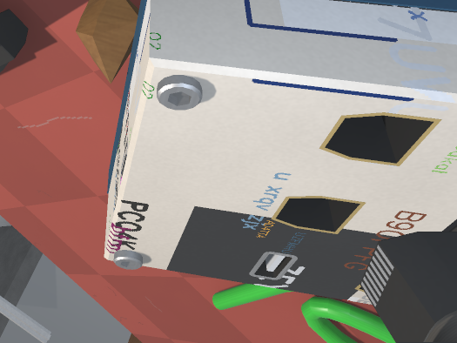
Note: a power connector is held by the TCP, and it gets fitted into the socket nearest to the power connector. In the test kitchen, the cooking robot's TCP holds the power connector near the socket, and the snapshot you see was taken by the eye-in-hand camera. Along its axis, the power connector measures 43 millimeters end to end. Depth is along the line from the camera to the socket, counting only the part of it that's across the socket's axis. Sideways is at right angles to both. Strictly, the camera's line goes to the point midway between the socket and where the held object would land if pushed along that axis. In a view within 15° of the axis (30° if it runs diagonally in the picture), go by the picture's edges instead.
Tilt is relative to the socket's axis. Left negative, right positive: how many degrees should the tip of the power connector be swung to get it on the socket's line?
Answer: 18°
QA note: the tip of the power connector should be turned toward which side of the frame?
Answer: Right
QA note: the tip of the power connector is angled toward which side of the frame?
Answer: Left
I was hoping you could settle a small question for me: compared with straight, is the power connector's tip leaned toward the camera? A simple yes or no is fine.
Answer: No
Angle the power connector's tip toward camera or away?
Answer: toward
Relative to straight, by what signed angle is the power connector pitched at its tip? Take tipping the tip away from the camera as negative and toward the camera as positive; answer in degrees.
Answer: -11°
